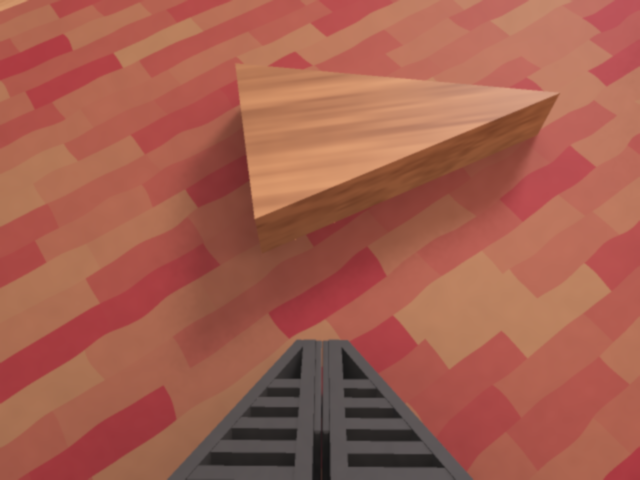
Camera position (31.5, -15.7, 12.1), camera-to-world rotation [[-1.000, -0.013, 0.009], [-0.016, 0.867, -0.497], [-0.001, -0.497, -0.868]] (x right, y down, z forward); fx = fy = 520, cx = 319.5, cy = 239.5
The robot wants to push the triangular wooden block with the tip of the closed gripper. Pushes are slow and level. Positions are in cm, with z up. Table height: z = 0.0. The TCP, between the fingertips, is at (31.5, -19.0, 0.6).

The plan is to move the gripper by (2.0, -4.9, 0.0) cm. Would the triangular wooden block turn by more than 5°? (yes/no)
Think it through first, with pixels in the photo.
The push goes from (322, 366) to (252, 186).
In the photo, it goes mostly up.
The center of mass is at (351, 141). Projected to the push's height, it's at (350, 147).
The push's line passes left of the center of mass.
Pushing up, left of the center of mass, turns it clockwise.
Answer: yes

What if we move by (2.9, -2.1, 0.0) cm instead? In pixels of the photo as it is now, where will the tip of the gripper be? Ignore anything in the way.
(205, 281)

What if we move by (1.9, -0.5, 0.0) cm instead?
(240, 345)
